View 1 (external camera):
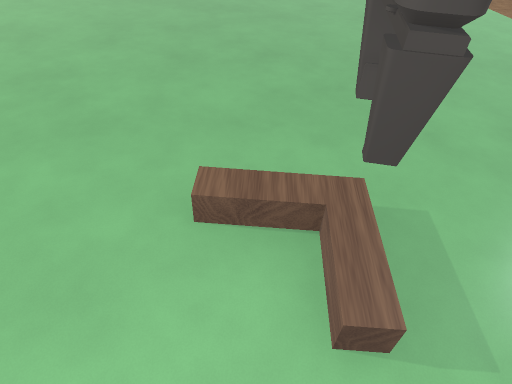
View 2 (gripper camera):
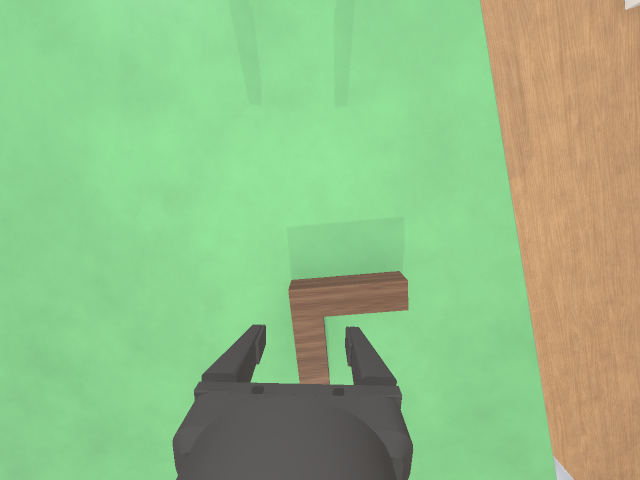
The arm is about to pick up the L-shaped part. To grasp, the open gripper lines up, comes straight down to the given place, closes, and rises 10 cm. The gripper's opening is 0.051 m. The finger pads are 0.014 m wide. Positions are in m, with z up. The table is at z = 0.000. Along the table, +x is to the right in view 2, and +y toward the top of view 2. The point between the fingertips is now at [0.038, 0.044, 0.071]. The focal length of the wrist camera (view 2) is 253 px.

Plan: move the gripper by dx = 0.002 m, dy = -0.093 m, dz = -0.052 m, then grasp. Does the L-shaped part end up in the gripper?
Yes.
